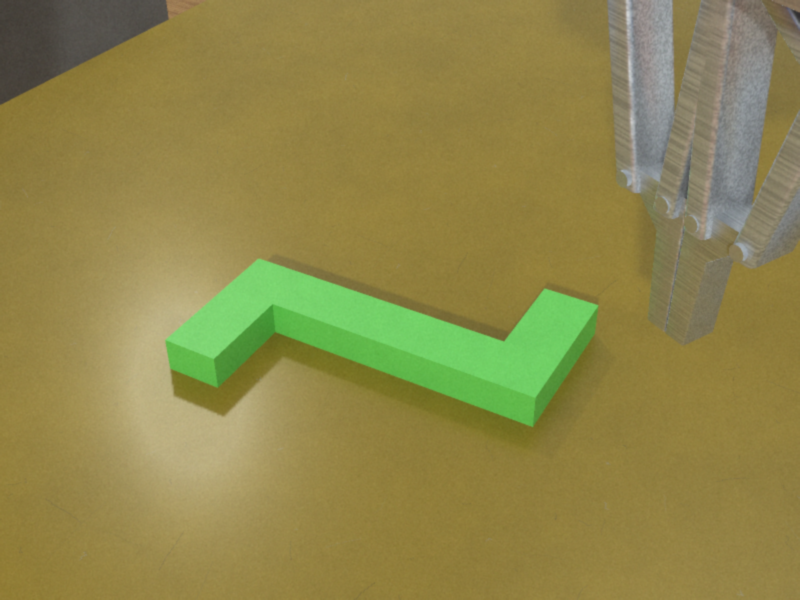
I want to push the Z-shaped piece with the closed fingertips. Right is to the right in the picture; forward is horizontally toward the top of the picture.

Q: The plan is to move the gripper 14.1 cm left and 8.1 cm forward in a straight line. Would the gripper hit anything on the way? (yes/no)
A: no
